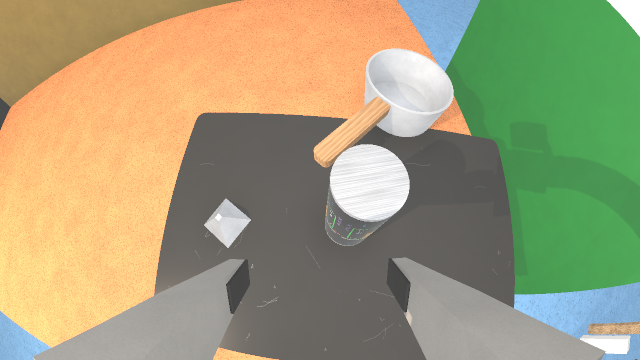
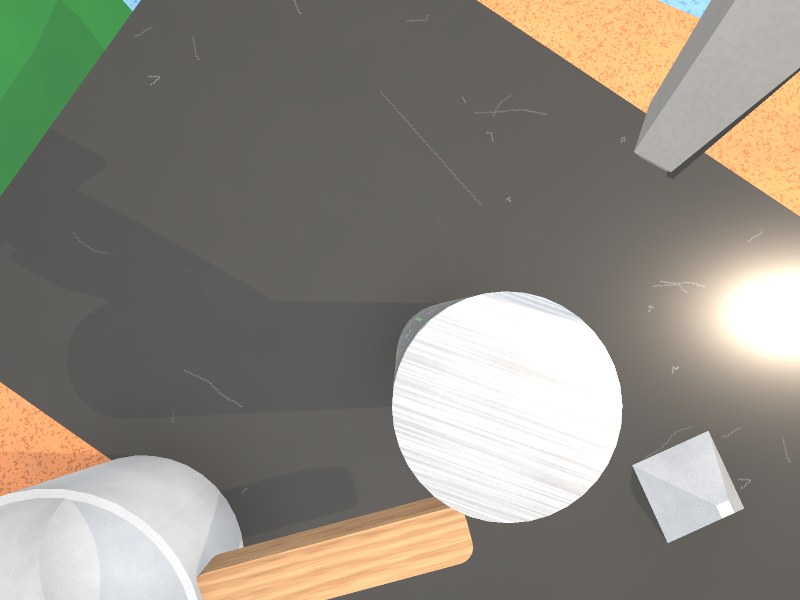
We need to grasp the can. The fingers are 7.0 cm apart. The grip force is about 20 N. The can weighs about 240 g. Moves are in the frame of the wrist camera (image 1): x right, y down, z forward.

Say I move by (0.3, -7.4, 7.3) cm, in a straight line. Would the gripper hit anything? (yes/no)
yes

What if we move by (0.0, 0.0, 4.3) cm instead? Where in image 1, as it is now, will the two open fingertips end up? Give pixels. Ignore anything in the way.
(266, 249) and (370, 248)

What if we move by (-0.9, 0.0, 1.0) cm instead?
(239, 264) and (367, 265)

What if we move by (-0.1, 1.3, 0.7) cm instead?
(252, 289) and (381, 288)

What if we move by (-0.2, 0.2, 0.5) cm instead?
(247, 272) and (380, 271)

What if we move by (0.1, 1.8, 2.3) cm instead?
(262, 285) and (376, 284)

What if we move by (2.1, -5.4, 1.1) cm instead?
(291, 166) and (421, 166)

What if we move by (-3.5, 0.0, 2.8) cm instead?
(209, 252) and (318, 256)

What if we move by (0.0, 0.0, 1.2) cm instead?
(255, 264) and (381, 263)
